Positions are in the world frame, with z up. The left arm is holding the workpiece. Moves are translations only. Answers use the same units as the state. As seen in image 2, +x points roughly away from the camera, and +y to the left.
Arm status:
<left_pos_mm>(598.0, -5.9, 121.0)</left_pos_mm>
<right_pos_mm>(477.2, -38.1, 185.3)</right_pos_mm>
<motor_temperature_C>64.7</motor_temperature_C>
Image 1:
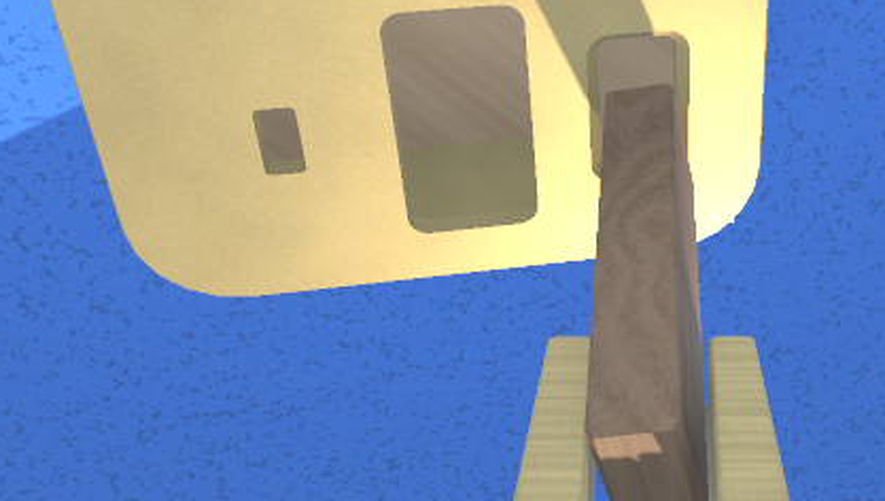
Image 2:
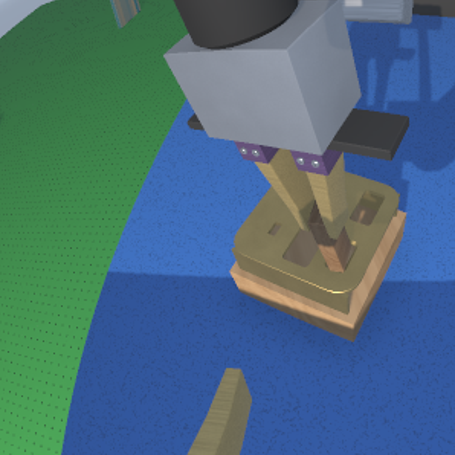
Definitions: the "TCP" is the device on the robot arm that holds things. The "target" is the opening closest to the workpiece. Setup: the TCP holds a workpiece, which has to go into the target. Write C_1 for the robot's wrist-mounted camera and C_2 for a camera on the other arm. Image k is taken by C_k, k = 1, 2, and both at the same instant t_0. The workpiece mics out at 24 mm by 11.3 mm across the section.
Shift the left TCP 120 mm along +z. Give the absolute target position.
(598.0, -5.9, 241.0)
